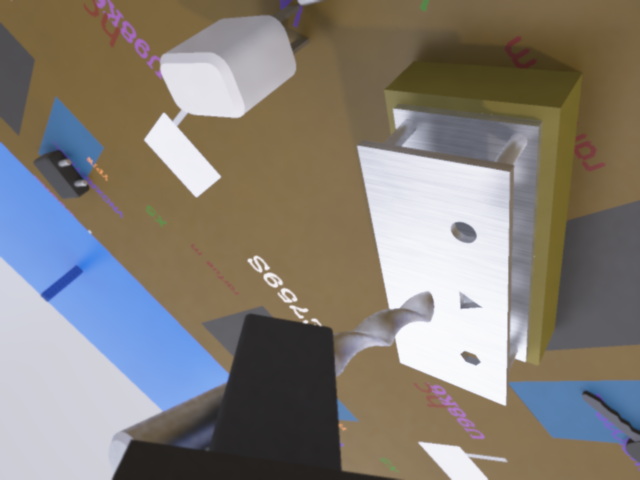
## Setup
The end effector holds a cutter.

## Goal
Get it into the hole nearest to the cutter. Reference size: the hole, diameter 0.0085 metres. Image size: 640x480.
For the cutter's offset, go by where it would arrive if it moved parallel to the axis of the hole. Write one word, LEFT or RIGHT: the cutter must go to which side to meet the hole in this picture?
LEFT
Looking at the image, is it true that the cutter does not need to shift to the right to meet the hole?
Yes
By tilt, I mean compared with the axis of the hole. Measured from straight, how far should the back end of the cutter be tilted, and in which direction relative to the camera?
29.1°, away from the camera
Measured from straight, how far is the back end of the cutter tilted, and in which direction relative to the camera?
29.1°, toward the camera
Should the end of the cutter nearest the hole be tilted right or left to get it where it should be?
left
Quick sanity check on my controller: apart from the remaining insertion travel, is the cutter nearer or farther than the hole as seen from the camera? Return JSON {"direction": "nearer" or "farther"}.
{"direction": "nearer"}
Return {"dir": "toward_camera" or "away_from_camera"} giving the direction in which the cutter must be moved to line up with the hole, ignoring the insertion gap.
{"dir": "away_from_camera"}
